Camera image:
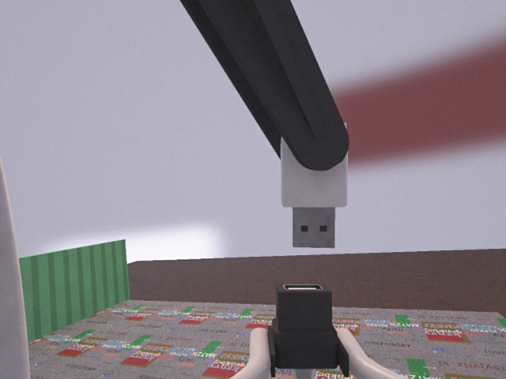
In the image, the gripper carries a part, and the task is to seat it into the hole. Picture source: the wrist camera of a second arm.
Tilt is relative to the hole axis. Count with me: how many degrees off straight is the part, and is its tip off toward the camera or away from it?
10 degrees, away from the camera.

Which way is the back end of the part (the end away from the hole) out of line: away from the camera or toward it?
Toward it

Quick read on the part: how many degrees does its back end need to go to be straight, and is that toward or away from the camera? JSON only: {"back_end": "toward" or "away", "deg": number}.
{"back_end": "away", "deg": 10}

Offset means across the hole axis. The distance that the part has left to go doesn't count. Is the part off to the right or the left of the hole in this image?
The right

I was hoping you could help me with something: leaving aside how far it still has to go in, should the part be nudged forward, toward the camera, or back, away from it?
back

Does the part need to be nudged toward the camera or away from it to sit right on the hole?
Away from it

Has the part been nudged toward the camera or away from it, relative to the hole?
Toward it
